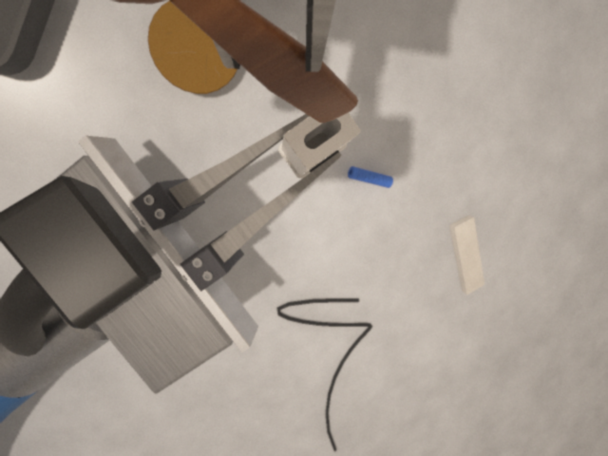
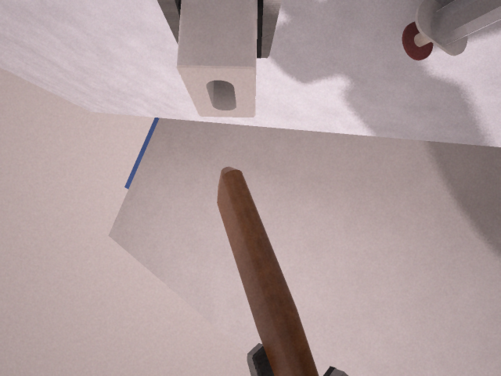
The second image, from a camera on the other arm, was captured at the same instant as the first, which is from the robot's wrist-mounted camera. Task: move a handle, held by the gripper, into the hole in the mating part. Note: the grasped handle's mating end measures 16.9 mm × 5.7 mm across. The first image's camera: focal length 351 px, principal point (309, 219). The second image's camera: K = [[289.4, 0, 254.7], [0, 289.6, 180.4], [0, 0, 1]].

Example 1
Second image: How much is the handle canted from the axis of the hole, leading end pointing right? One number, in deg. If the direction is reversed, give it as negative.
-17
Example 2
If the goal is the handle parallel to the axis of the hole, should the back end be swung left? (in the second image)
Yes
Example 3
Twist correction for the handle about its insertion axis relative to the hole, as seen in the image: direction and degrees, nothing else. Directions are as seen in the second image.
counterclockwise 17°
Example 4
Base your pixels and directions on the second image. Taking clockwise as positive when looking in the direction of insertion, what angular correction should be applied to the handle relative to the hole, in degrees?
-17°
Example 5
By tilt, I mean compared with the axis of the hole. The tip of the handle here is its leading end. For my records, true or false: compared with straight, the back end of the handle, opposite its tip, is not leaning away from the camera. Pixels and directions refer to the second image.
True
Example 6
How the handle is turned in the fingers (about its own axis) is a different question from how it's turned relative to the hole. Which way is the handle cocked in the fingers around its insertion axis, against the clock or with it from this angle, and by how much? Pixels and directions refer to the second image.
Against the clock, 20°
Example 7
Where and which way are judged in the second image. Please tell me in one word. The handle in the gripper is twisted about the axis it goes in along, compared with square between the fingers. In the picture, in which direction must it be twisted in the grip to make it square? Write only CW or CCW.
CW
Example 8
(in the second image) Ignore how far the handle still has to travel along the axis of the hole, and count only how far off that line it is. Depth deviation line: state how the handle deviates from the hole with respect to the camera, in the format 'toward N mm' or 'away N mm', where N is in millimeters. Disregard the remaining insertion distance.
away 4.9 mm
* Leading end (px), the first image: (340, 111)
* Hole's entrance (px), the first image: (322, 133)
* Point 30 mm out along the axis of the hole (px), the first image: (334, 117)
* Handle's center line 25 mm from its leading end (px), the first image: (312, 89)
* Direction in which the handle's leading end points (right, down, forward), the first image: [0.43, 0.00, 0.90]
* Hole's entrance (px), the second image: (222, 97)
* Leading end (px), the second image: (225, 178)
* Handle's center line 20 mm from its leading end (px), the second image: (247, 240)
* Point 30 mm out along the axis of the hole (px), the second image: (218, 203)
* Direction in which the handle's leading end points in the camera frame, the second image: [-0.33, -0.78, 0.53]
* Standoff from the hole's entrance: 0.0222 m
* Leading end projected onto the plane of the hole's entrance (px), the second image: (228, 104)
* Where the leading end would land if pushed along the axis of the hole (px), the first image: (330, 124)
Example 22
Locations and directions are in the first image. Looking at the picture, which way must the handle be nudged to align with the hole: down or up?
Down
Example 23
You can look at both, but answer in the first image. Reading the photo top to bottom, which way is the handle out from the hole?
Toward the top
